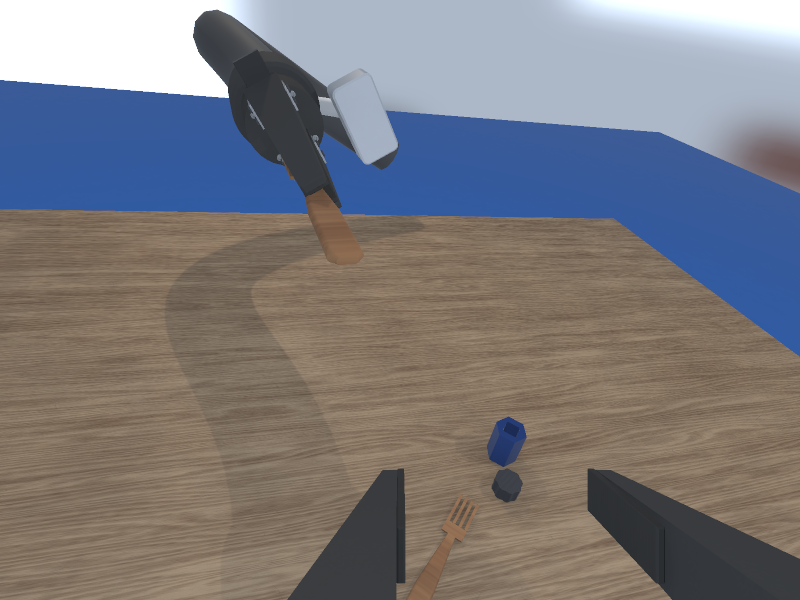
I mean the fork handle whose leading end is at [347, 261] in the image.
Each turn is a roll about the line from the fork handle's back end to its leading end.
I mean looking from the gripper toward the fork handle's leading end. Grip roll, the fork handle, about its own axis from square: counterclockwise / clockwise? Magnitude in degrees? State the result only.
29 degrees counterclockwise
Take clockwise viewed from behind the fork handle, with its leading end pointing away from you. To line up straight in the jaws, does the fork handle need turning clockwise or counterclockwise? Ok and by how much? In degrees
29 degrees clockwise
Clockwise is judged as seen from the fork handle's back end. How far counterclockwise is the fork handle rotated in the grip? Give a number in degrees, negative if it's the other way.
29
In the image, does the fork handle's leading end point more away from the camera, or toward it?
Toward
